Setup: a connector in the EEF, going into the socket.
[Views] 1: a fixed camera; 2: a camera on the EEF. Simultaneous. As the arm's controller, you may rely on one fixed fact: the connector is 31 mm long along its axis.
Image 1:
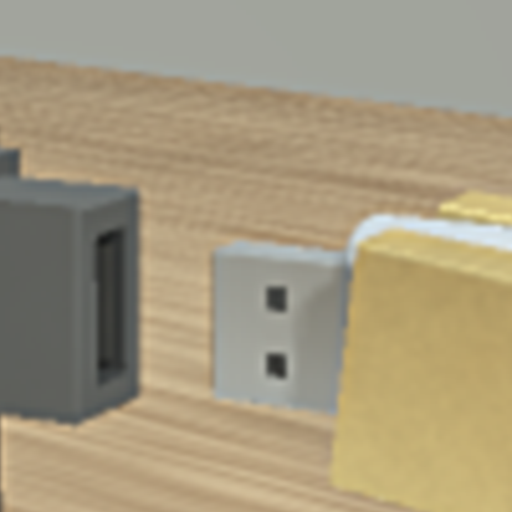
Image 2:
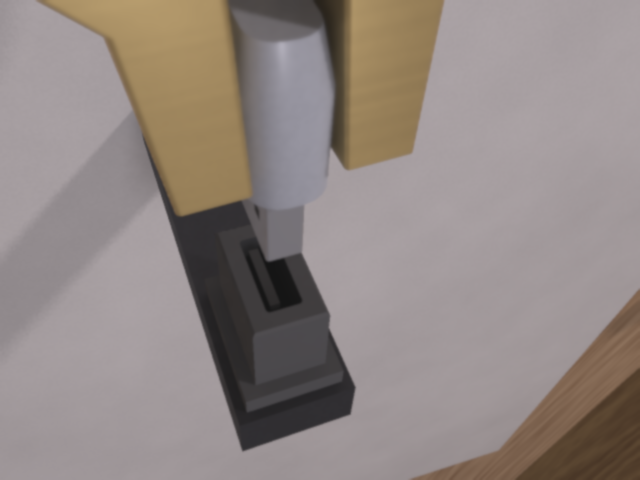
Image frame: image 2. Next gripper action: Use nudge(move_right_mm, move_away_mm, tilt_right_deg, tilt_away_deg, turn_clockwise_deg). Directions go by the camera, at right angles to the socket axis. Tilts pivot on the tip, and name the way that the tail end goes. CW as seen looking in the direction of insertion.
nudge(0.0, 0.0, 0, 0, 0)
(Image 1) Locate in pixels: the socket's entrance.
(111,306)
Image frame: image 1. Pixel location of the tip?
(224,319)
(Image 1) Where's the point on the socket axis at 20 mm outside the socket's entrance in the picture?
(336,332)
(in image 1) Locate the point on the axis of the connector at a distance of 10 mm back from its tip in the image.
(339,332)
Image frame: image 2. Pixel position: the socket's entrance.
(270,271)
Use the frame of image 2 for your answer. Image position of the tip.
(269,221)
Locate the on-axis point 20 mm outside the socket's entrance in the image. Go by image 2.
(268,164)
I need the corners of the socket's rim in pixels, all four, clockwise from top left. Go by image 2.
(238,241), (273,232), (303,302), (266,313)
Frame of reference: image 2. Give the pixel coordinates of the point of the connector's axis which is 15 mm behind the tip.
(267,128)
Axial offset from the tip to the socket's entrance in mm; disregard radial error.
10 mm
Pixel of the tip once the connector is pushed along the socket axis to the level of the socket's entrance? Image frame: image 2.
(270,271)
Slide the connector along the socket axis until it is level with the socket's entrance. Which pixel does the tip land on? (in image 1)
(111,305)
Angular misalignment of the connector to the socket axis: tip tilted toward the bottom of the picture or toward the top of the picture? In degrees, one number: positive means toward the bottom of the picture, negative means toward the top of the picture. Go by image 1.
0.0
